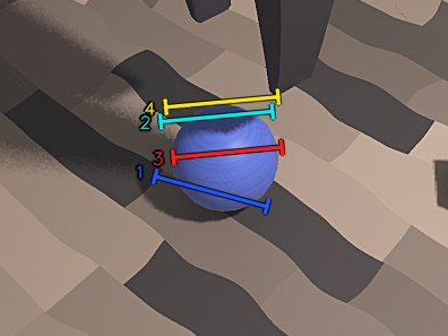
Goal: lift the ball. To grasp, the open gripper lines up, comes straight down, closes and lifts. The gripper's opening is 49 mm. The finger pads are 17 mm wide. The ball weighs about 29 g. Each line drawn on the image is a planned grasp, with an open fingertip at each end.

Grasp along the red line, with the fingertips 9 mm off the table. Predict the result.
It's held firmly, and lifts cleanly.
